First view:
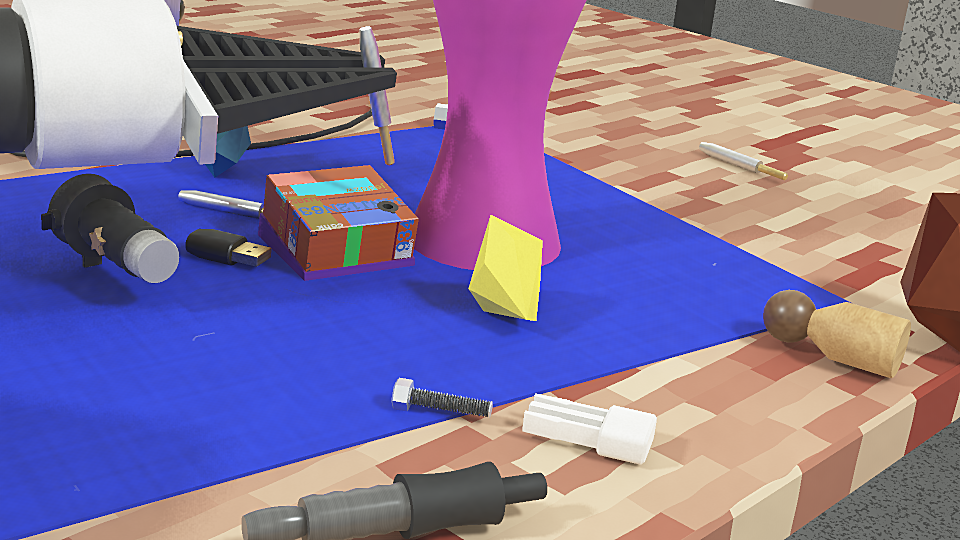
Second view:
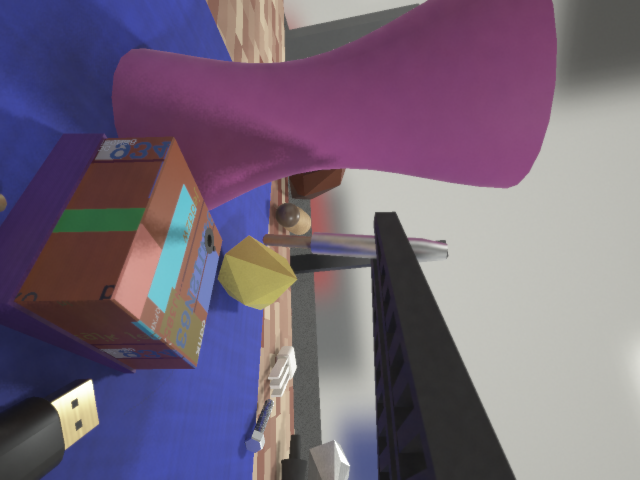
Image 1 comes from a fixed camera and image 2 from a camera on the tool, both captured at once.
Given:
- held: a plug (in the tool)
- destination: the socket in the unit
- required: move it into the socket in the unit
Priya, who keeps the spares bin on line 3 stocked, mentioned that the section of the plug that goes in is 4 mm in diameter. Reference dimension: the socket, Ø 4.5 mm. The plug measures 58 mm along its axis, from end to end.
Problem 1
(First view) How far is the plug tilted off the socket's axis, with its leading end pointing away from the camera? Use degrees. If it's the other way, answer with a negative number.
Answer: -3
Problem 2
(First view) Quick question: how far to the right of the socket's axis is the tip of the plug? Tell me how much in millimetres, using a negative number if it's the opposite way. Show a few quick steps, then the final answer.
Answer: Leading end at [390, 163], socket at [387, 206]
Gap along the axis ≈ 19.5 mm
Pushed straight in, it lands at [384, 205]
Its miss has a component of 3.7 px to the left
Scale that way ≈ 2.39 px/mm
Offset = 3.7 / 2.39 = 1.5 mm
Final answer: -1.5
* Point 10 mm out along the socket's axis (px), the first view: [390, 185]
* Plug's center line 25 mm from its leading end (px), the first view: [379, 107]
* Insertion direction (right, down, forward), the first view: [-0.16, 0.85, 0.51]
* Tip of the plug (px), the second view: [264, 239]
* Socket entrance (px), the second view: [209, 240]
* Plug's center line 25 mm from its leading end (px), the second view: [335, 244]
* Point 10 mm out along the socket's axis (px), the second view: [238, 240]
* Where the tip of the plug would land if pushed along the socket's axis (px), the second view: [207, 240]
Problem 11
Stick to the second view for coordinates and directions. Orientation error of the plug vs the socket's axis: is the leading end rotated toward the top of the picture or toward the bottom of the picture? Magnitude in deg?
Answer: 4° up
